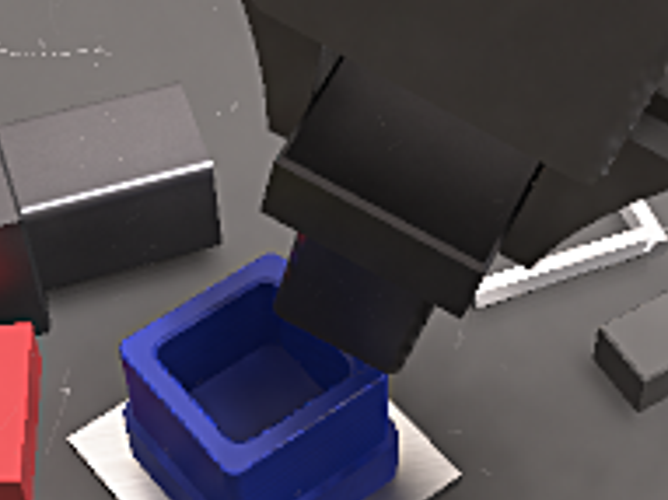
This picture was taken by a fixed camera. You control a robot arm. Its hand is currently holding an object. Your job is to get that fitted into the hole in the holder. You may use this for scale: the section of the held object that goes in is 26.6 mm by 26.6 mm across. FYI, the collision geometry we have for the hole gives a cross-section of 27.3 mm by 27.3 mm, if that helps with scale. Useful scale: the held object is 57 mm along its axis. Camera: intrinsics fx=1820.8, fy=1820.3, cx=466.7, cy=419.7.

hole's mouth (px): (253, 357)
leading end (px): (363, 290)
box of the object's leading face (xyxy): [268, 204, 455, 379]
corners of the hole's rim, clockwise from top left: (149, 348), (268, 275), (357, 367), (237, 445)
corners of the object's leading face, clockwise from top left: (331, 204), (455, 270), (396, 379), (268, 311)
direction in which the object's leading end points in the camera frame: [-0.24, 0.39, 0.89]
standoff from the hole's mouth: 4.1 mm
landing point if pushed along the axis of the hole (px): (363, 303)
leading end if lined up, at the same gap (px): (251, 344)

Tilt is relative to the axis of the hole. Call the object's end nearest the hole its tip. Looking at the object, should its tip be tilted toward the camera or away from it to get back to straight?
toward

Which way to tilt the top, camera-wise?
Away from the camera.

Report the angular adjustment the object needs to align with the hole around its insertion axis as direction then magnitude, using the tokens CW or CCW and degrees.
CW 27

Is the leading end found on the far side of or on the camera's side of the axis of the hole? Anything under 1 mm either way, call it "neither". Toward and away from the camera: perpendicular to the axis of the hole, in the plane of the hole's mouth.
far side

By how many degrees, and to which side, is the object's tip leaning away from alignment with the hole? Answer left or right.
11 degrees, left
